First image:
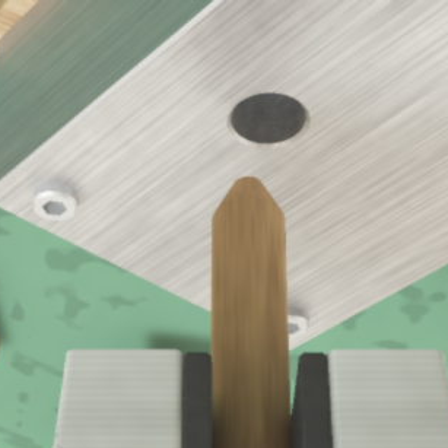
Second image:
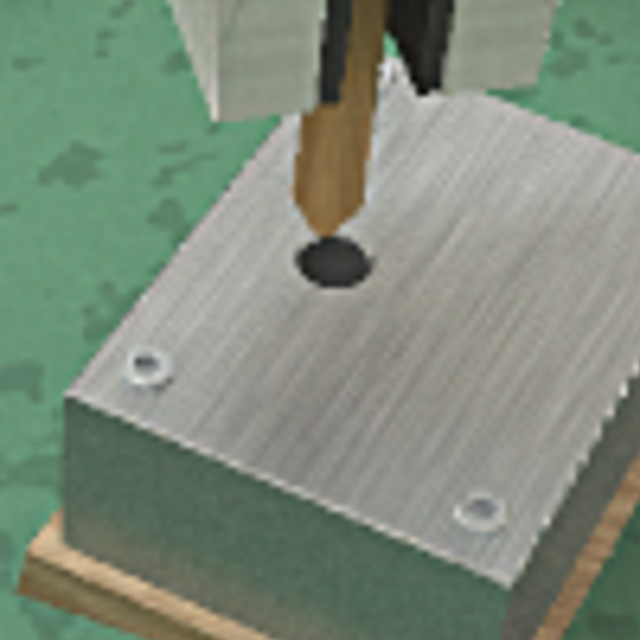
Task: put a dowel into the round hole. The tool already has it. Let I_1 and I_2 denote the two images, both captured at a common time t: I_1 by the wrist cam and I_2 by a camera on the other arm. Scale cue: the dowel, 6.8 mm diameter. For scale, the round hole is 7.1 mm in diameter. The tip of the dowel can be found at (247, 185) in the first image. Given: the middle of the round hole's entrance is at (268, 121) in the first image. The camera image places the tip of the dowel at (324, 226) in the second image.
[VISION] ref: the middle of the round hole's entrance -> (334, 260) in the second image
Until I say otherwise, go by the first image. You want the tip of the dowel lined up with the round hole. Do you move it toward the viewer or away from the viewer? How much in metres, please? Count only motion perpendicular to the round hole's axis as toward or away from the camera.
0.0014 m toward
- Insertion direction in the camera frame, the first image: [0.00, -0.87, 0.49]
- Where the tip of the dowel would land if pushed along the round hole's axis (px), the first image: (246, 132)
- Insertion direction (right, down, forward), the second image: [-0.10, 0.68, 0.73]
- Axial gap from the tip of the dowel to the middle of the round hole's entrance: 0.0064 m
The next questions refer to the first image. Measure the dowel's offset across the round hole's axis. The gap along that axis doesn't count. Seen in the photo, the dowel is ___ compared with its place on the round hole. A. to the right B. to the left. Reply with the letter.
B
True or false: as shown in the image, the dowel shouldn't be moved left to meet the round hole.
True
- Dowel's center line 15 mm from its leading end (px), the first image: (249, 322)
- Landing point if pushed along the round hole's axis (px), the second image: (318, 274)
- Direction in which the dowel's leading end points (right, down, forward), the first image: [0.01, -0.88, 0.47]
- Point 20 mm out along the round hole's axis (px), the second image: (354, 104)
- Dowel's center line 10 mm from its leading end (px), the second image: (333, 149)
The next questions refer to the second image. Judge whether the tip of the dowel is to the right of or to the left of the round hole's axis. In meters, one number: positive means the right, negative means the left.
-0.0013
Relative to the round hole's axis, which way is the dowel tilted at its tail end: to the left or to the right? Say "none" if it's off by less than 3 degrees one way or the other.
none
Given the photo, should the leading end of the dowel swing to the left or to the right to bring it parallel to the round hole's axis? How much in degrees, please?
0 degrees
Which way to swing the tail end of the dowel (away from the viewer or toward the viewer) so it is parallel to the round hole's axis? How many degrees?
1 degree away
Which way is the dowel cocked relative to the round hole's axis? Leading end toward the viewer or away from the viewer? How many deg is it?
1 degree away
